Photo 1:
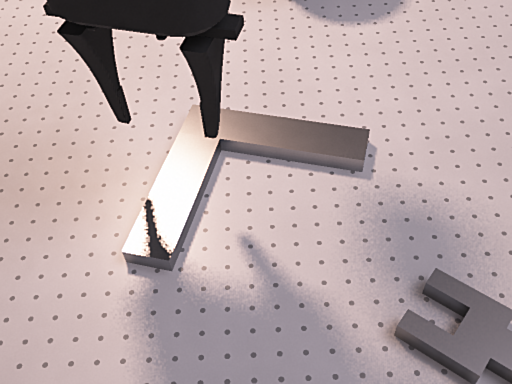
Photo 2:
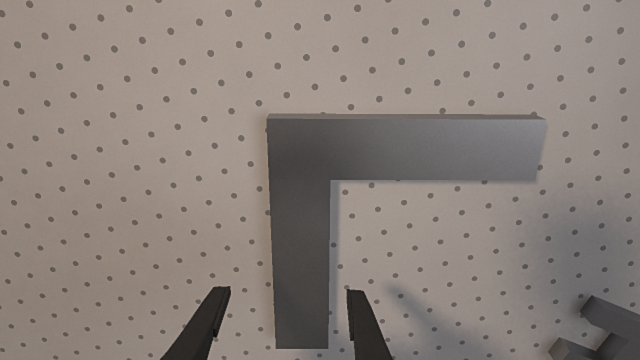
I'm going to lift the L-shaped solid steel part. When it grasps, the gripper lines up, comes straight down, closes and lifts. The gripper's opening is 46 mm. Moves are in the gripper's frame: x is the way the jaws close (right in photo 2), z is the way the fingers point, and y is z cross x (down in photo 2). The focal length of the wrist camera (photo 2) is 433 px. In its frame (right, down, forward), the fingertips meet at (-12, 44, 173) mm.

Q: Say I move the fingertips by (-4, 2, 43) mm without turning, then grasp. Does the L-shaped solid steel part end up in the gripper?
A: Yes
